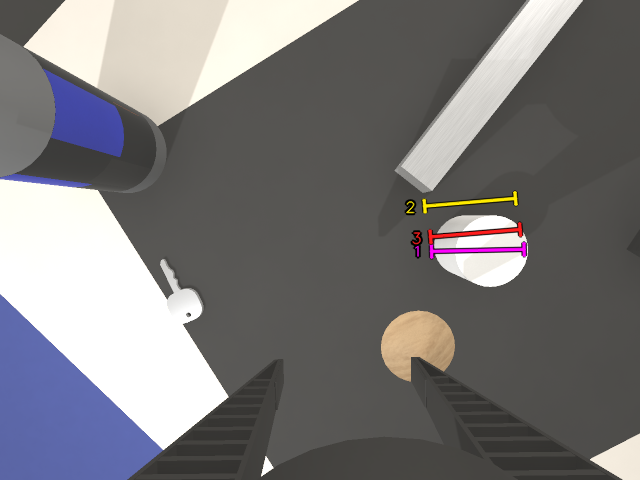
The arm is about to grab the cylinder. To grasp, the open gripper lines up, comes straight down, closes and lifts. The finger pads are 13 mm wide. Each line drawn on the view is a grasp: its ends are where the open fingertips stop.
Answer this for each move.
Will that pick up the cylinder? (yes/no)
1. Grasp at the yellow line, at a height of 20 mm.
no
